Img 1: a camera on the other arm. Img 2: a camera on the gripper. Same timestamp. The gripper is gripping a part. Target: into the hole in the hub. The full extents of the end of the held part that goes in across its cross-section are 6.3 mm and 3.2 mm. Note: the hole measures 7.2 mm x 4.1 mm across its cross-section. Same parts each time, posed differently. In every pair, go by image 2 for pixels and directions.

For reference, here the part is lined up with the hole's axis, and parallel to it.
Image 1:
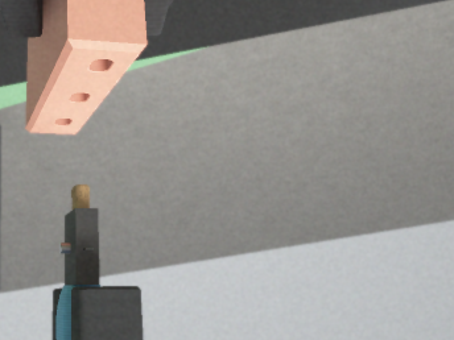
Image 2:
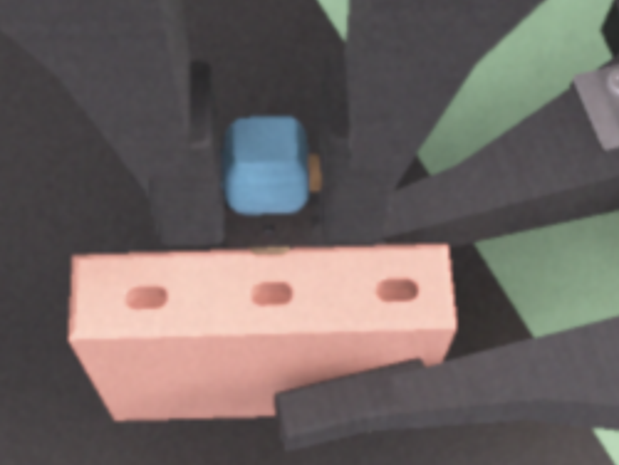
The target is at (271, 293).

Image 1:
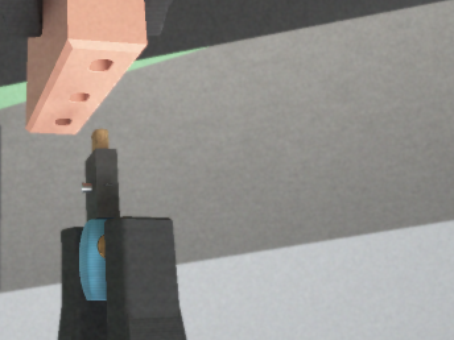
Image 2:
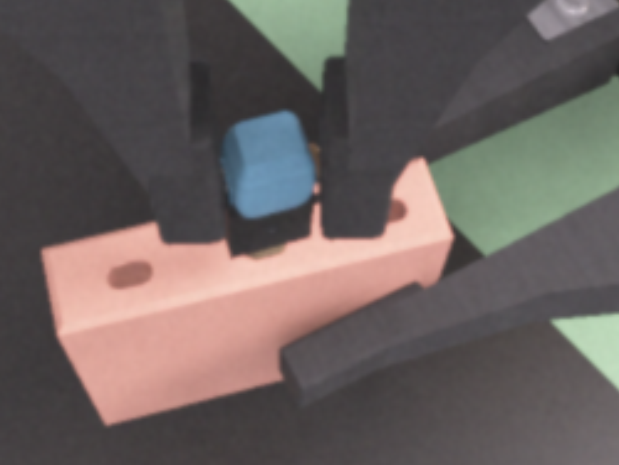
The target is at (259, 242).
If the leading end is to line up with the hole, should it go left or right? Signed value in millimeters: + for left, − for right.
1
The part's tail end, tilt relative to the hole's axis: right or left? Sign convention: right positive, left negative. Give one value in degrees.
1
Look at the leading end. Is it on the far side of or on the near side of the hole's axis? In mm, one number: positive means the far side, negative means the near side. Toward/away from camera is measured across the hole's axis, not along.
-4
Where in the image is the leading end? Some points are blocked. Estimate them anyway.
(266, 248)
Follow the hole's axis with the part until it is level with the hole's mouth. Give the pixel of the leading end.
(266, 268)

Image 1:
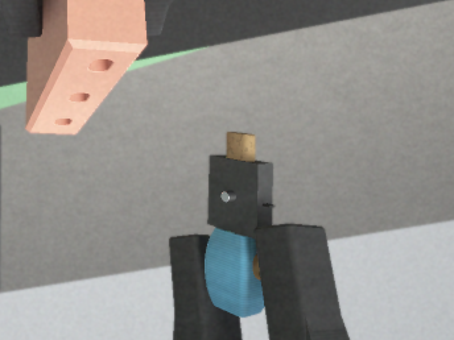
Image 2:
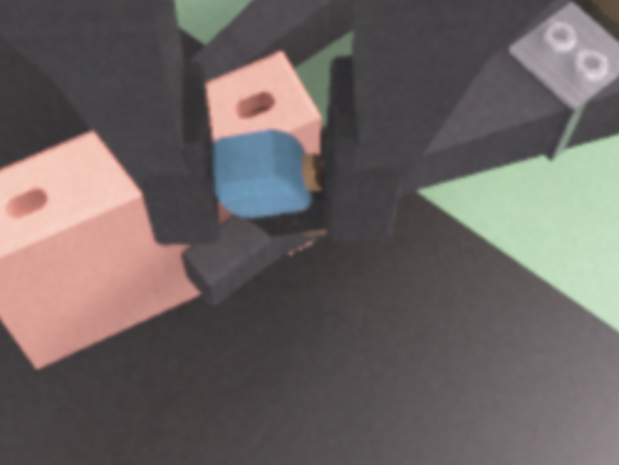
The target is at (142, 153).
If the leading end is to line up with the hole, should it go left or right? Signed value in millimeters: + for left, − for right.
27
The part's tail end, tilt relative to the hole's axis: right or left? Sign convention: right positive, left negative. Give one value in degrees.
-19
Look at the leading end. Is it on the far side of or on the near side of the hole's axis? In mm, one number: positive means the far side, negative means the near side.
-22
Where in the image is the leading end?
(319, 225)
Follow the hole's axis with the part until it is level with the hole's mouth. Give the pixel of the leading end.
(317, 254)
